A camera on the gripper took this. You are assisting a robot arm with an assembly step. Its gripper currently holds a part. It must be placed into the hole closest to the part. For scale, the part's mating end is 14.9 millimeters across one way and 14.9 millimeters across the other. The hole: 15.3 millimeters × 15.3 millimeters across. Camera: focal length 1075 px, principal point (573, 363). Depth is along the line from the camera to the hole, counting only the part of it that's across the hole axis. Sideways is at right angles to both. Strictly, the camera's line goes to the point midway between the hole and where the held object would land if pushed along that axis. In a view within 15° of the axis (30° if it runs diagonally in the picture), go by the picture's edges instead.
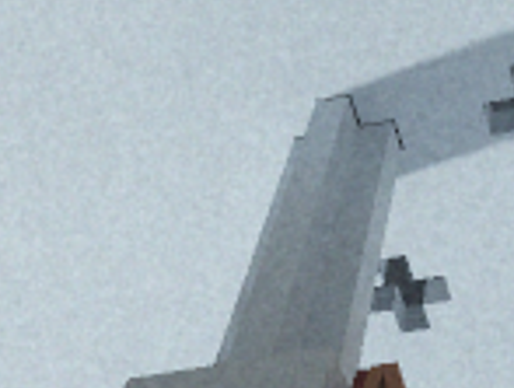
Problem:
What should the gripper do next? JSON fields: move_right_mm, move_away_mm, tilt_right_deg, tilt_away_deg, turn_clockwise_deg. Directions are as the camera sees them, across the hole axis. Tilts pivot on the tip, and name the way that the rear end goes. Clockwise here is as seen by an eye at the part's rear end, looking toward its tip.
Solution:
{"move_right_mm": 0.2, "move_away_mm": -0.1, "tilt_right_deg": 0, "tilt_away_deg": 0, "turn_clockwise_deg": 0}

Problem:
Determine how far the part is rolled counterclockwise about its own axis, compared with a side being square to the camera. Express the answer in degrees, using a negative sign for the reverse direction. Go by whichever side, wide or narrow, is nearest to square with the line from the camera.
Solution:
31

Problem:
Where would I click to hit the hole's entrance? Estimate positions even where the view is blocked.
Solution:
(349, 144)

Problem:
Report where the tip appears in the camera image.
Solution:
(348, 144)

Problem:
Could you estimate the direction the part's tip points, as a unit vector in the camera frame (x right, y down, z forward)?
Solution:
[-0.03, -0.65, 0.76]

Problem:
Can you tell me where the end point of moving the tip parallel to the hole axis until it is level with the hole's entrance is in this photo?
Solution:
(348, 144)

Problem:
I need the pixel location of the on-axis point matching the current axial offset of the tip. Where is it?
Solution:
(349, 144)
